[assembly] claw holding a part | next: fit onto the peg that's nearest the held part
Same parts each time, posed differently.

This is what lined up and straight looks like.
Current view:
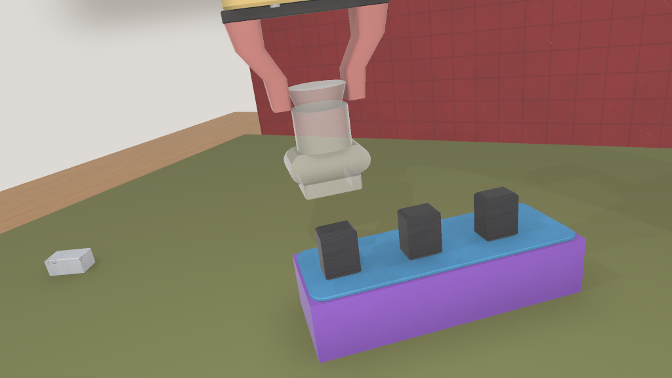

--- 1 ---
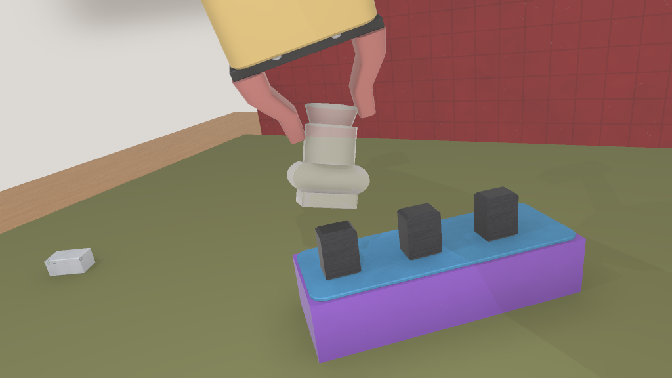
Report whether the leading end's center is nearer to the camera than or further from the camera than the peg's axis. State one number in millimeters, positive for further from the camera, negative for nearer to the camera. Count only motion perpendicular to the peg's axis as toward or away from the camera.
5
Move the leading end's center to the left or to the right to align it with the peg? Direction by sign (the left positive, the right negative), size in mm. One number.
-4
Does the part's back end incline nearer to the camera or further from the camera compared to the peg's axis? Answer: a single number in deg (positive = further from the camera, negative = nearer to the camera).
16
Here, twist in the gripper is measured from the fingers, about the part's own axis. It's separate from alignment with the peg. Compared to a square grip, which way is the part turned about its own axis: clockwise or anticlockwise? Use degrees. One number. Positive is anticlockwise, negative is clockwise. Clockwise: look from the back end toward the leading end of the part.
12
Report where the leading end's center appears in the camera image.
x=325, y=205
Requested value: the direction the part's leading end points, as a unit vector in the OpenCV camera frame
[-0.07, 0.99, 0.08]

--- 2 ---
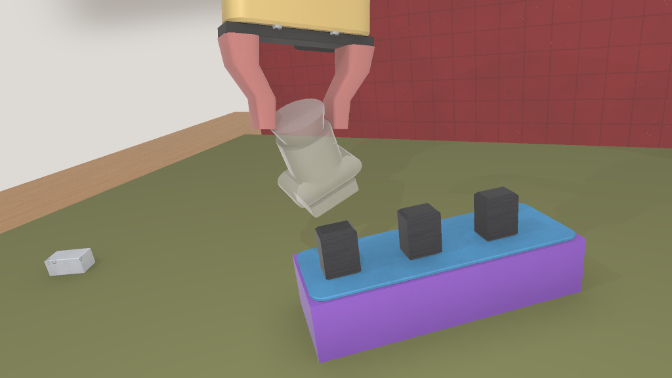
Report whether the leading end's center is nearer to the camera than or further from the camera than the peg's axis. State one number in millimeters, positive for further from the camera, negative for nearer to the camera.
15
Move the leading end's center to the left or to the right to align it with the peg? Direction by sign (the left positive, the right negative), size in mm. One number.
-2
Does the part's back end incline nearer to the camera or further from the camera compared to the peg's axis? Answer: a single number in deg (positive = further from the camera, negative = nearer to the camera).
-18
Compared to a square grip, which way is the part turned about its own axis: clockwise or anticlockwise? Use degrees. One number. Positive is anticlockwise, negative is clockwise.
6
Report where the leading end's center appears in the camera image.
x=327, y=194
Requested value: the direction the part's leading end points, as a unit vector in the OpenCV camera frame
[0.28, 0.73, 0.62]

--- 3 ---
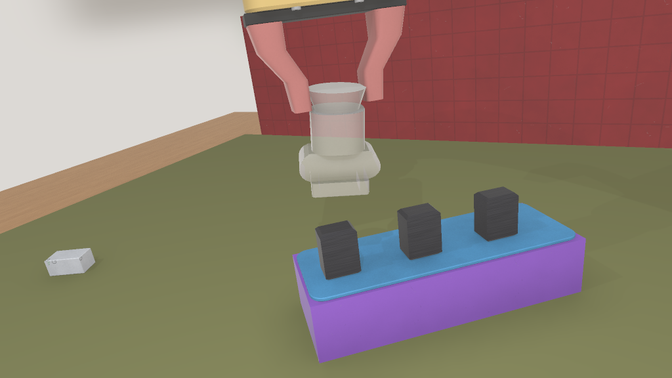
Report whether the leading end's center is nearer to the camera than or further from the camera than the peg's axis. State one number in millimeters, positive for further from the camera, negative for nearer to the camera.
5
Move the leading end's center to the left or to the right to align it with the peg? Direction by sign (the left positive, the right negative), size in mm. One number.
6
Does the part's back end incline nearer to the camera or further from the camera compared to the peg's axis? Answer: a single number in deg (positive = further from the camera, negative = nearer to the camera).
-3
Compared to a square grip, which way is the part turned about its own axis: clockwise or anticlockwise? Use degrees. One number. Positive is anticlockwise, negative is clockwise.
-10
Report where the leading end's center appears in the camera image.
x=338, y=187
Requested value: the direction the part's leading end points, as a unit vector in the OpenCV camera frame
[0.03, 0.92, 0.40]

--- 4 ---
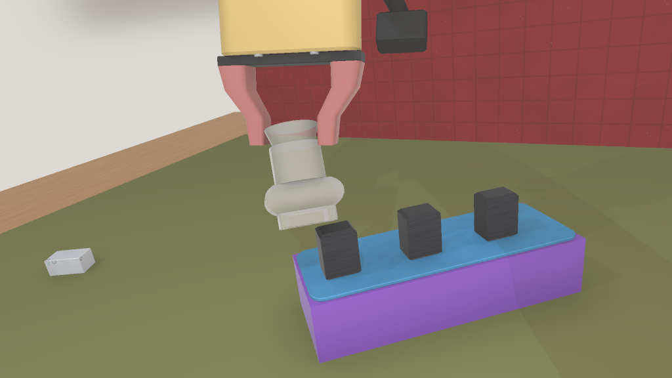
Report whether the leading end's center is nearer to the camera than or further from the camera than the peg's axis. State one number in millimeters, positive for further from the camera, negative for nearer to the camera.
-5
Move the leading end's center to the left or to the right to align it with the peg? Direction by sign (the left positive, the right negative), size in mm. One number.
-16
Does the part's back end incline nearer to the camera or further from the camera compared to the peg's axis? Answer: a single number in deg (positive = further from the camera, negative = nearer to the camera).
26
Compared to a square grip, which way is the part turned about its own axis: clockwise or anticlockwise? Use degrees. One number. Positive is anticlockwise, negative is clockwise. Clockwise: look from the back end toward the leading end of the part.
21
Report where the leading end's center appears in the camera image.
x=307, y=224
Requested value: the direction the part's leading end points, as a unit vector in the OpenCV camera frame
[0.17, 0.98, -0.09]

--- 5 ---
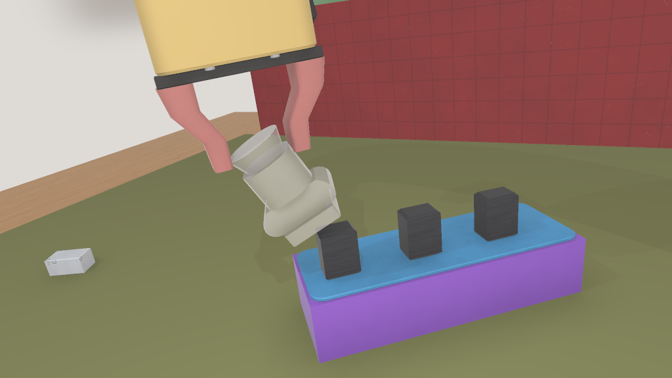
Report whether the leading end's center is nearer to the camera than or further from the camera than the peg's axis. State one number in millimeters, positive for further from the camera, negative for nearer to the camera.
-6
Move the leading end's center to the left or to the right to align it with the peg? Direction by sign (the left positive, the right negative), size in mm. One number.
-11
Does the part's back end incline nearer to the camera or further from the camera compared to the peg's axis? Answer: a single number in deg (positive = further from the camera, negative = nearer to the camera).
-3
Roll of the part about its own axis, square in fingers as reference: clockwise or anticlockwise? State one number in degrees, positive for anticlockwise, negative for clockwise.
-18
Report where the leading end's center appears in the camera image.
x=315, y=221
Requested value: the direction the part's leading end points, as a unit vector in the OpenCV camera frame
[0.56, 0.74, 0.38]

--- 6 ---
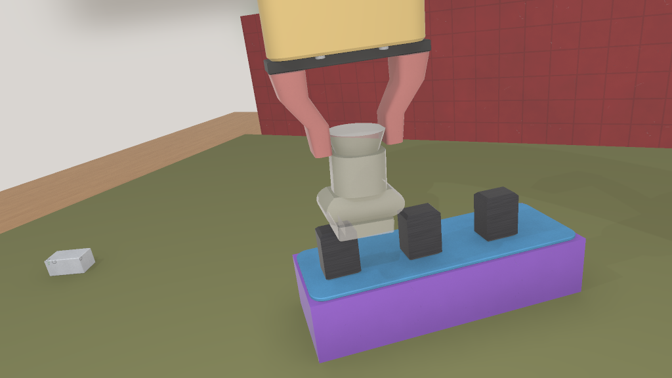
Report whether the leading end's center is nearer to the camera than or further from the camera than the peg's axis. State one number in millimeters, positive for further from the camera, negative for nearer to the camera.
-7
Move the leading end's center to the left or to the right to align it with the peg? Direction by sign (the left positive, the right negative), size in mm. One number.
16
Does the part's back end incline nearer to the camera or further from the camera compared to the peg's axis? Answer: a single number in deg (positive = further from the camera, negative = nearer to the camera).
1
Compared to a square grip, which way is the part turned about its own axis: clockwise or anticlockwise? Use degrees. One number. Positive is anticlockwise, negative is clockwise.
0
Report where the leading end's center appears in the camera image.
x=360, y=227
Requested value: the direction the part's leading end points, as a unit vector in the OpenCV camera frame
[0.07, 0.93, 0.35]

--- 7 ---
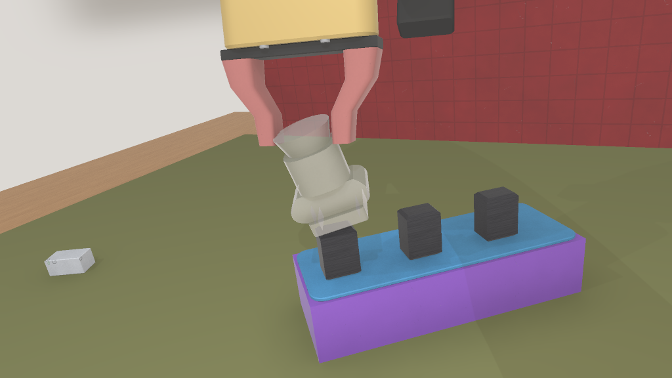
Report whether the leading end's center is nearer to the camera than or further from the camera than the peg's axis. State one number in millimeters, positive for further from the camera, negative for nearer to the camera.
-5
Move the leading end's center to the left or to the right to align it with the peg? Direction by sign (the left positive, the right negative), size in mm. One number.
5
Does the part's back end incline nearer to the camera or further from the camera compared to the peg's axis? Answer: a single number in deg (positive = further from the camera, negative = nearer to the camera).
-4
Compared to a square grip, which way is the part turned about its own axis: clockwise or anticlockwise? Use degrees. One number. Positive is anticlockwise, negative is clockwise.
13
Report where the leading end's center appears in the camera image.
x=341, y=217
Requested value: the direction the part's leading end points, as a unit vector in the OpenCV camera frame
[0.37, 0.83, 0.41]
